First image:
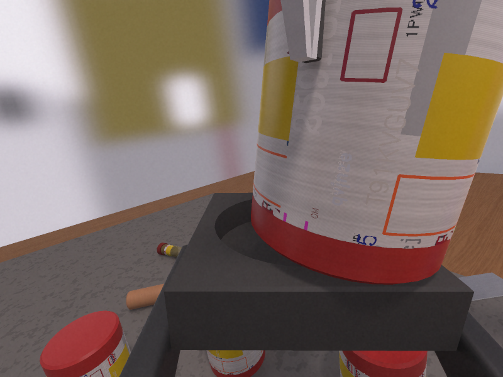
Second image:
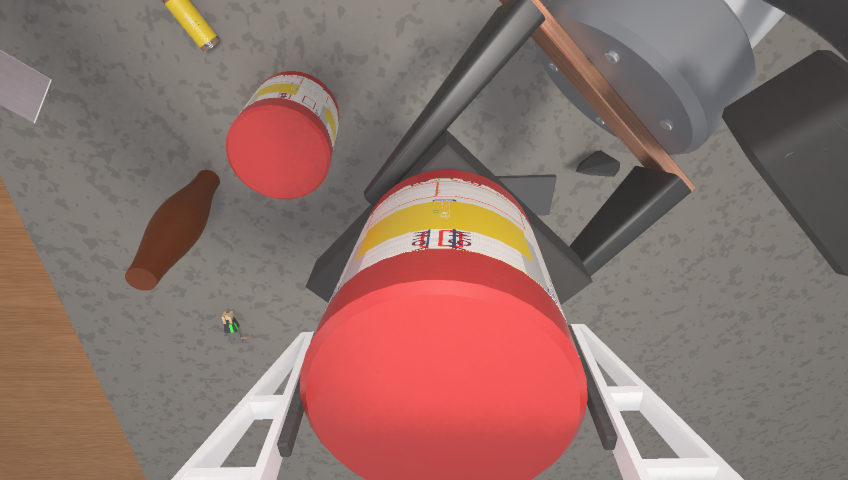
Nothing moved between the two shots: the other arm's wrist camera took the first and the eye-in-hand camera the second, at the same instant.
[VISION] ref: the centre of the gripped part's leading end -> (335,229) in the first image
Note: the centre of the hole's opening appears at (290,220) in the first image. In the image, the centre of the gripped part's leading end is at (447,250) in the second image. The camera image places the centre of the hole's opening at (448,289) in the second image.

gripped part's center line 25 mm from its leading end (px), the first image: (348,163)
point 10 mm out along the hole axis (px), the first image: (291,199)
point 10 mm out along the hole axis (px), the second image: (449,304)
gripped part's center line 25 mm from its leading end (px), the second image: (445,284)
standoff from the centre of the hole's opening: 0.0031 m
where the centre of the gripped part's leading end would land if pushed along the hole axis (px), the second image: (446,246)
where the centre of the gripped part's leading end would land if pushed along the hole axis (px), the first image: (334,236)
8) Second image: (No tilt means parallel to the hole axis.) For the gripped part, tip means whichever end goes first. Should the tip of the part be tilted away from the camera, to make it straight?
No
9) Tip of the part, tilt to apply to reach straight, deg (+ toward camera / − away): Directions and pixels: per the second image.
4°
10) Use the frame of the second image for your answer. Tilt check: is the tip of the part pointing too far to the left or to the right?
right
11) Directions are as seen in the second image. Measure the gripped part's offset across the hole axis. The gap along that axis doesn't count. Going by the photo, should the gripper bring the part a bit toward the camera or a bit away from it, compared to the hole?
A bit away from the camera, 20.1 mm.
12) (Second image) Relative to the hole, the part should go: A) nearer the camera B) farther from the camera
B
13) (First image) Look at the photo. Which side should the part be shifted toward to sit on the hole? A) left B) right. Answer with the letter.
A
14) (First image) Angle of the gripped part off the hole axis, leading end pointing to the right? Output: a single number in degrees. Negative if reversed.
-5
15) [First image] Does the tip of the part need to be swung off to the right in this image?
Yes.
